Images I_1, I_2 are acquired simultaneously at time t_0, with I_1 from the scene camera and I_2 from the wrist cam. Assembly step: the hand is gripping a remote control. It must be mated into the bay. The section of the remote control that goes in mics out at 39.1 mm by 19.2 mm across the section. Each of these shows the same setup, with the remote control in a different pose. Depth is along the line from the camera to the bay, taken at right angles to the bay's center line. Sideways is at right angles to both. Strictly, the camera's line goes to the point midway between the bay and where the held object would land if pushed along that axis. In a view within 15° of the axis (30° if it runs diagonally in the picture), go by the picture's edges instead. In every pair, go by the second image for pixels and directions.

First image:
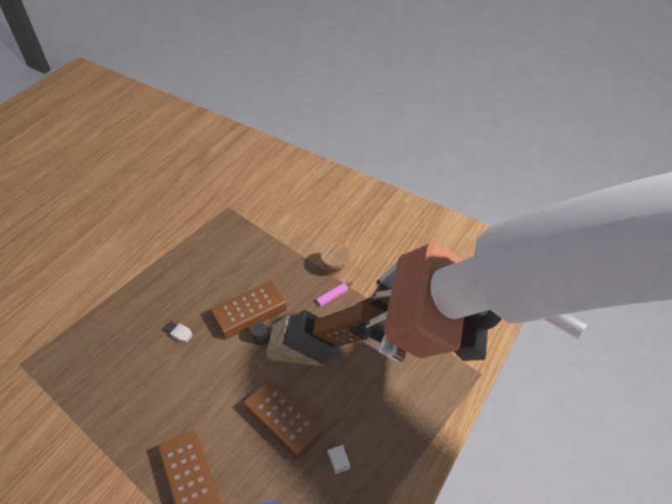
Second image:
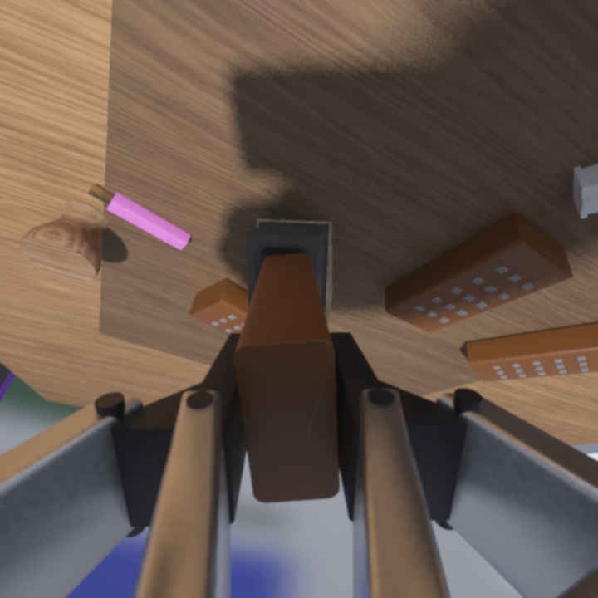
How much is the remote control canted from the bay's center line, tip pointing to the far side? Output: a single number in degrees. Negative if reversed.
5
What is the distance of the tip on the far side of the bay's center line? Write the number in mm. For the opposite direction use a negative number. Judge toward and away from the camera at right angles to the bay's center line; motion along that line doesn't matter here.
-4
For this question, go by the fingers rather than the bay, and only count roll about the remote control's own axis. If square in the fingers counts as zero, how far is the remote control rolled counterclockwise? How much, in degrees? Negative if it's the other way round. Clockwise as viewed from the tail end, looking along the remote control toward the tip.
4
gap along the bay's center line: 13 mm

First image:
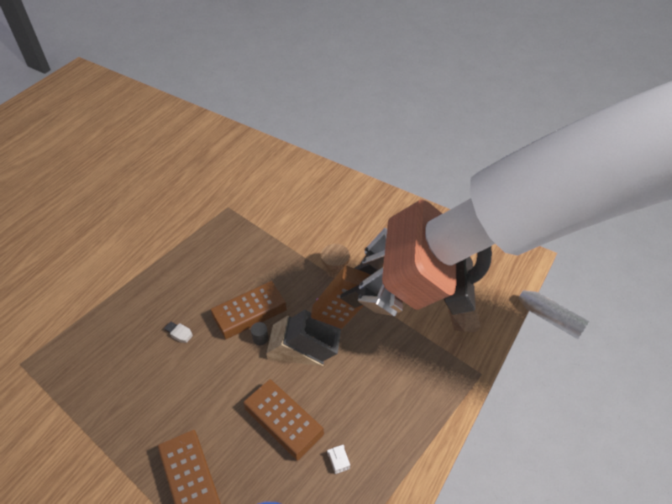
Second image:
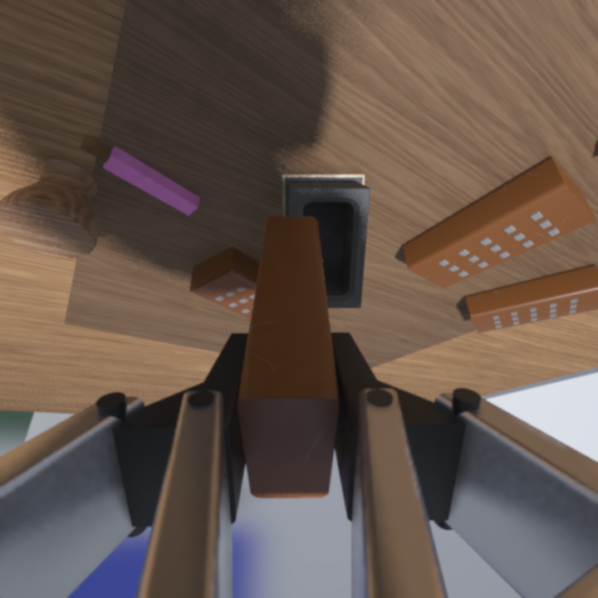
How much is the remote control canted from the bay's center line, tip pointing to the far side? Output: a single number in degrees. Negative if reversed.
-13
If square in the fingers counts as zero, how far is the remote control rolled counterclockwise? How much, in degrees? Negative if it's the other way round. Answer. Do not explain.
0
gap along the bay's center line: 10 mm

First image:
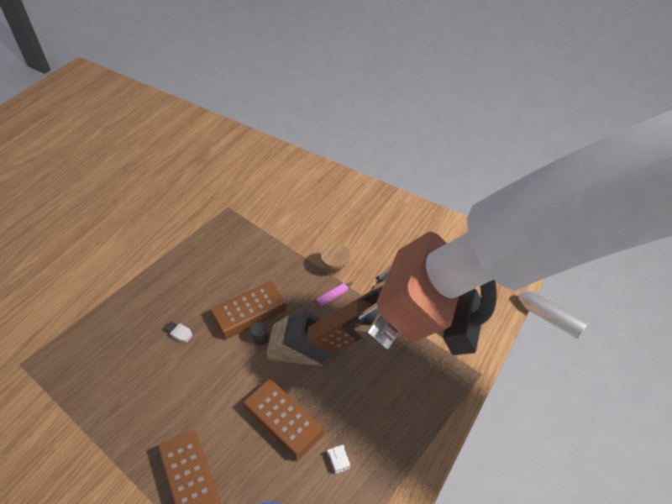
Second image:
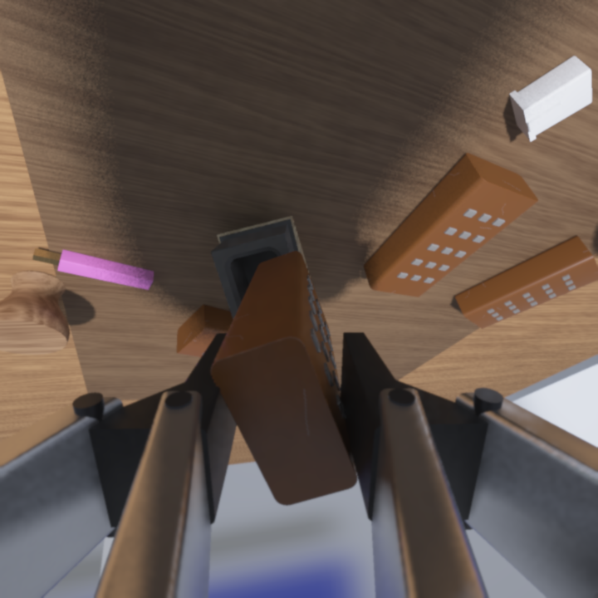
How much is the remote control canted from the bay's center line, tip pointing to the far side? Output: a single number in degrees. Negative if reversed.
0
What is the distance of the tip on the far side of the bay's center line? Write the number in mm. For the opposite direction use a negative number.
-5
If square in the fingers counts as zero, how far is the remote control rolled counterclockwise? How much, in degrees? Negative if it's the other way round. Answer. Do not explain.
20
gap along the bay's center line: 6 mm

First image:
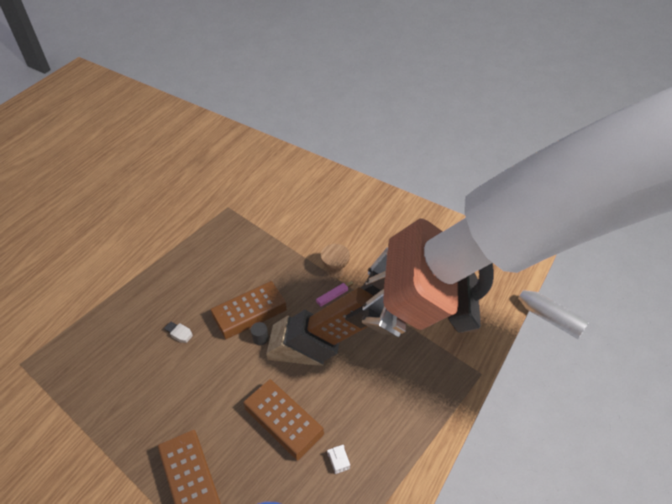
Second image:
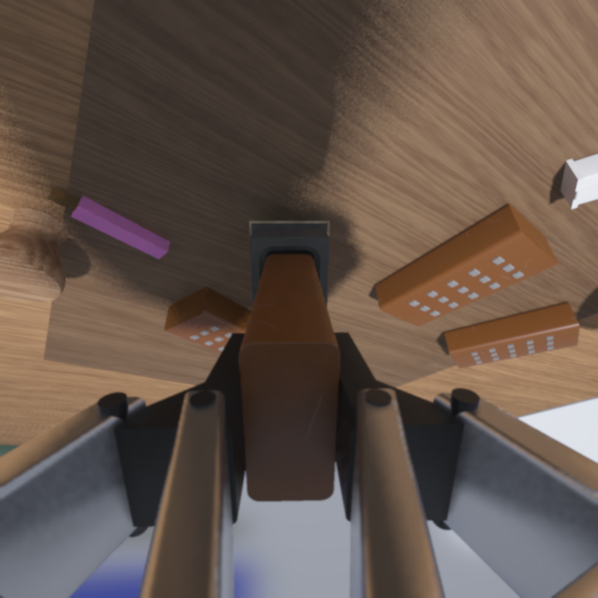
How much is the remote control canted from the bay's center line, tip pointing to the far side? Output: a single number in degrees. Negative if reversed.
0
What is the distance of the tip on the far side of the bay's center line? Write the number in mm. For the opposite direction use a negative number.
0
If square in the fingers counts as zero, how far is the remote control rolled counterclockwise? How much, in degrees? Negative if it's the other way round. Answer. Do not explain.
0
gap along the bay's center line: 2 mm

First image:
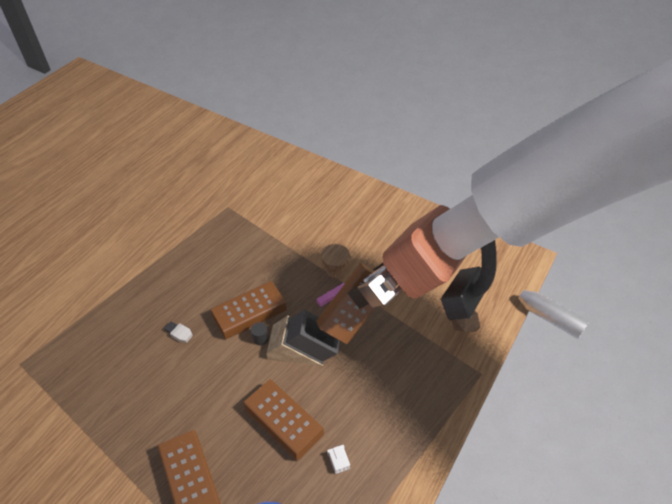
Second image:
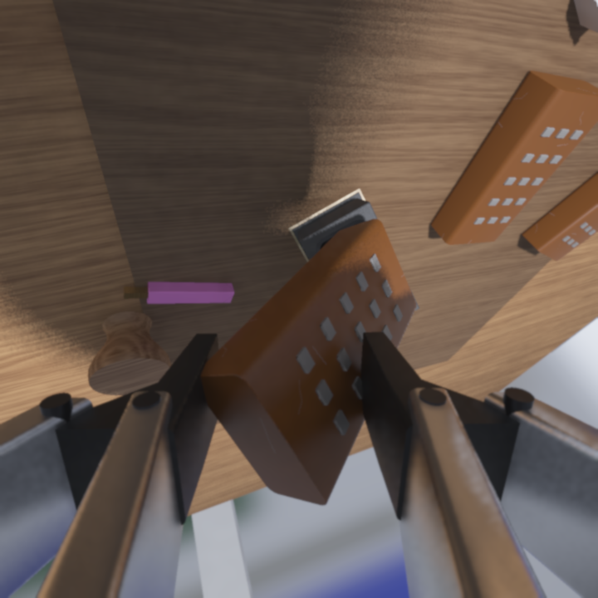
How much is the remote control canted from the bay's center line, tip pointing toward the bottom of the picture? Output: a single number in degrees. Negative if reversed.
-16
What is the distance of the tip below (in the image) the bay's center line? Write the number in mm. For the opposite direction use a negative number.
-6
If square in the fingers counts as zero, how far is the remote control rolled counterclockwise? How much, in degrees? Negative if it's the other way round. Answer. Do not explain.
32
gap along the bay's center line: 14 mm
